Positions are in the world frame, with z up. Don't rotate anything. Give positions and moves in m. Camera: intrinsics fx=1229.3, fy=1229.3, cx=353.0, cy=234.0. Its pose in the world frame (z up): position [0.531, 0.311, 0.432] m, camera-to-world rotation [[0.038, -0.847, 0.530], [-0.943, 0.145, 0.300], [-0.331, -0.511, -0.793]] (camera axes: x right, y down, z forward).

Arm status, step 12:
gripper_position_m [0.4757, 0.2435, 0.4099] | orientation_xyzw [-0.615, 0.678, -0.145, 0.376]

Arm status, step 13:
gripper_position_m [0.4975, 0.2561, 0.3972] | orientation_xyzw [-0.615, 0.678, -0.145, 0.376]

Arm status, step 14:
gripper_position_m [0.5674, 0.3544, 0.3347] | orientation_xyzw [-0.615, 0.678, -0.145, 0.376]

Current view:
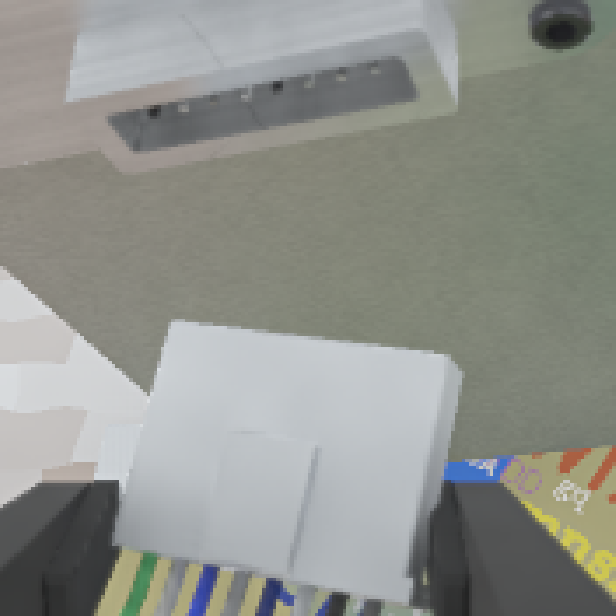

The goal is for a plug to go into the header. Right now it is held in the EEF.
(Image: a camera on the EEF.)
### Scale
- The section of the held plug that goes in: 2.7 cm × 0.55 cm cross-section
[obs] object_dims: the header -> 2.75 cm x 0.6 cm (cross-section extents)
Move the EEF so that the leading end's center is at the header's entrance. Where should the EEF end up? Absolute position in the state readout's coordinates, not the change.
[0.5830, 0.3546, 0.3498]
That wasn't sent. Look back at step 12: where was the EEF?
[0.4757, 0.2435, 0.4099]
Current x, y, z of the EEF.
[0.5674, 0.3544, 0.3347]
